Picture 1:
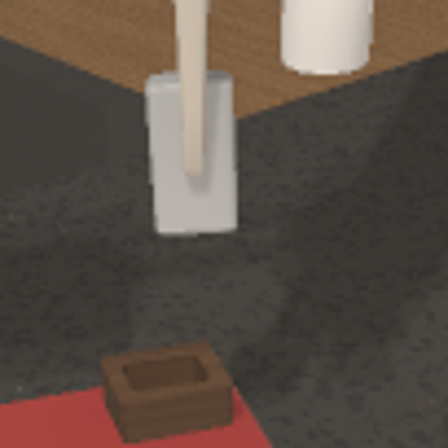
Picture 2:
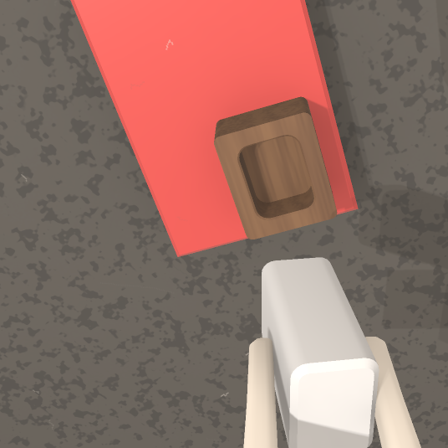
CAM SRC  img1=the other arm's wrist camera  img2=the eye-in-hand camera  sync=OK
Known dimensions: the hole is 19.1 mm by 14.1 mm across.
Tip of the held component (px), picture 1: [197, 225]
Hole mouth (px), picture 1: [165, 371]
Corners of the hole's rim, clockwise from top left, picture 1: [119, 363], [195, 350], [212, 379], [134, 393]
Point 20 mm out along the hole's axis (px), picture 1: [163, 296]
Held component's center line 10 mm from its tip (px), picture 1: [194, 181]
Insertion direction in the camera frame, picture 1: [0.02, 0.79, 0.61]
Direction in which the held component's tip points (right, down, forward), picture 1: [0.06, 0.86, 0.51]
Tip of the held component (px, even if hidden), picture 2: [295, 298]
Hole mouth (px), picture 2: [277, 179]
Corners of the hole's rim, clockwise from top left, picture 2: [235, 150], [295, 133], [317, 206], [259, 221]
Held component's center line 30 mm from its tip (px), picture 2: [331, 405]
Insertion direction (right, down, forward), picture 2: [-0.03, -0.47, 0.88]
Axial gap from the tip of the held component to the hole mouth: 36.3 mm
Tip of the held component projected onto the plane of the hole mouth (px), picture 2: [286, 210]
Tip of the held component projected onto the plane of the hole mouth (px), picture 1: [199, 366]
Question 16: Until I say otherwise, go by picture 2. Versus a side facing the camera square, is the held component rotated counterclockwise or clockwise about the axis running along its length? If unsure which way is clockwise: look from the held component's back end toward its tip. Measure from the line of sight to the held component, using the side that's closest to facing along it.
Clockwise
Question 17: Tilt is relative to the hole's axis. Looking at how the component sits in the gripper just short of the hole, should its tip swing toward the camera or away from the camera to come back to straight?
Its tip should swing 2° toward the camera.
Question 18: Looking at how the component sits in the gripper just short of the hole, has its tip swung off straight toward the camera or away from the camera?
Its tip has swung 2° away from the camera.
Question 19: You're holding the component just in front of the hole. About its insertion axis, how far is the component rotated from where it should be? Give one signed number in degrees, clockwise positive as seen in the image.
+16°
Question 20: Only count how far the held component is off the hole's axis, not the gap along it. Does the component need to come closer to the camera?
Yes.
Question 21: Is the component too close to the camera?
No.
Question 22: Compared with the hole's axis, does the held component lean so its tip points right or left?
Left
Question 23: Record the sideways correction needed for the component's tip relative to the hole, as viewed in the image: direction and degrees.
Right, 7°
